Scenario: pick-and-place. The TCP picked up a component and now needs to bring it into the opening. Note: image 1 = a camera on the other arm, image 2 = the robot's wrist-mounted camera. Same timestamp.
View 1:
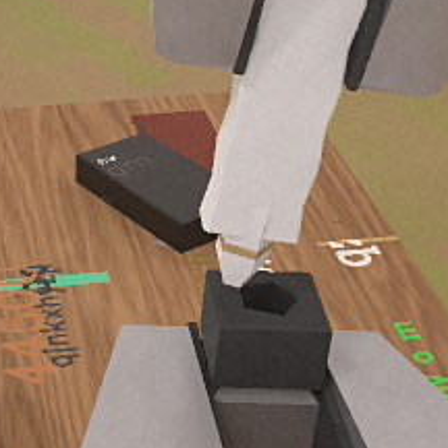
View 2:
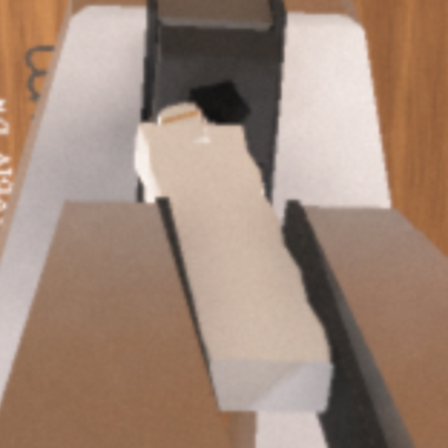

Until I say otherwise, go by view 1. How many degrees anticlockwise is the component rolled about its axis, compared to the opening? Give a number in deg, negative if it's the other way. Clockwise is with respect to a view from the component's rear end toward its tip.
-1

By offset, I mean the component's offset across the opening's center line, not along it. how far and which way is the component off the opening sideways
3.4 mm left

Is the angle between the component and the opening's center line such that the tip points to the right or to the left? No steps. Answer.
Left
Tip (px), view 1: (233, 280)
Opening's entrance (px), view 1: (267, 296)
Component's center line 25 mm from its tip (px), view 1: (297, 40)
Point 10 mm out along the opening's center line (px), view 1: (281, 207)
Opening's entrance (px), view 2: (216, 110)
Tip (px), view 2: (177, 115)
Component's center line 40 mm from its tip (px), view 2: (264, 376)
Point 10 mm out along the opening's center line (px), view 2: (223, 162)
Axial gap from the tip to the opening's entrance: 1.7 mm
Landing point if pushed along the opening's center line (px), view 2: (176, 107)
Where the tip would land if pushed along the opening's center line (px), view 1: (231, 294)

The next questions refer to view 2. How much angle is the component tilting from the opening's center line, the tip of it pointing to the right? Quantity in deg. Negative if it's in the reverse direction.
-6

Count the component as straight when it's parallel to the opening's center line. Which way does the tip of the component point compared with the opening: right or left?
Left
